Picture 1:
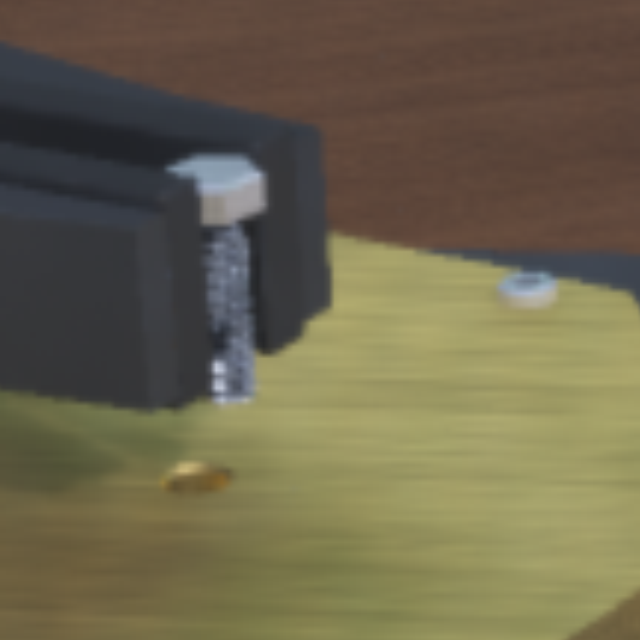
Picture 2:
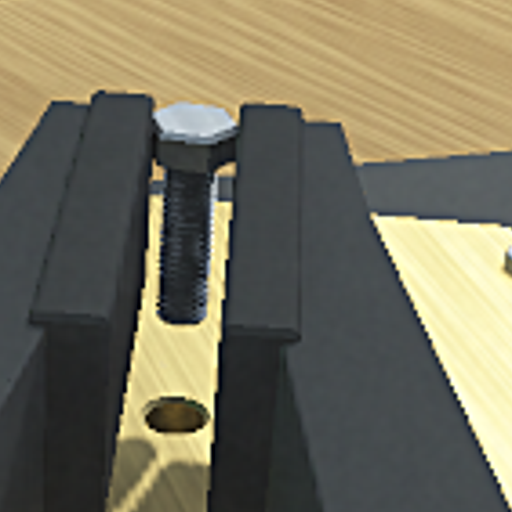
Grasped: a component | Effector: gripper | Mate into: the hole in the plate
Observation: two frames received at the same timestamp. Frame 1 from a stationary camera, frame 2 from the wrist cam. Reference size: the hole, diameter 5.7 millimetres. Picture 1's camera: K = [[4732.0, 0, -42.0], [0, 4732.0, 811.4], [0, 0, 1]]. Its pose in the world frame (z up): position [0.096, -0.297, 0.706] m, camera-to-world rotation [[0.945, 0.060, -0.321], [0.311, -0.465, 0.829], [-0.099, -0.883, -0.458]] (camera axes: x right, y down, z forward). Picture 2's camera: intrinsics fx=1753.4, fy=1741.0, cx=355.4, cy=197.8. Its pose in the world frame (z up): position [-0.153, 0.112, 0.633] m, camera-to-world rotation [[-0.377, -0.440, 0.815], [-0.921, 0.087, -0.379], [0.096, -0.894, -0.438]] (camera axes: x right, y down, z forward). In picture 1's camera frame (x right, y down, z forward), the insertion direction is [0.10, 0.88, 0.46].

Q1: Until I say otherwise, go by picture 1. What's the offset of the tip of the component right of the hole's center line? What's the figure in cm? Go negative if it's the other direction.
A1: 0.33
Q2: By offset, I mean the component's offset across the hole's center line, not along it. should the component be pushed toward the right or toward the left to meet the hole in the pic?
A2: toward the left
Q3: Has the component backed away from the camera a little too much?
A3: No
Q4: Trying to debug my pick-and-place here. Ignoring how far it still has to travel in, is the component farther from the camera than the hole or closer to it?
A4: Closer
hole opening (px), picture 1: [197, 478]
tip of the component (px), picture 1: [228, 394]
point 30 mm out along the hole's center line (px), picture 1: [170, 154]
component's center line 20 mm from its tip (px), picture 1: [211, 175]
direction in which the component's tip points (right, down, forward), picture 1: [0.10, 0.88, 0.46]
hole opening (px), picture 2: [174, 415]
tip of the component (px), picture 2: [181, 315]
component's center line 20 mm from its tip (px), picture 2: [193, 124]
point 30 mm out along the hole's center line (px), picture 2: [192, 129]
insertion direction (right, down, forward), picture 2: [-0.10, 0.89, 0.44]
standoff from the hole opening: 0.87 cm
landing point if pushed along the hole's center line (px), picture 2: [177, 391]
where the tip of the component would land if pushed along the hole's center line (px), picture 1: [236, 486]
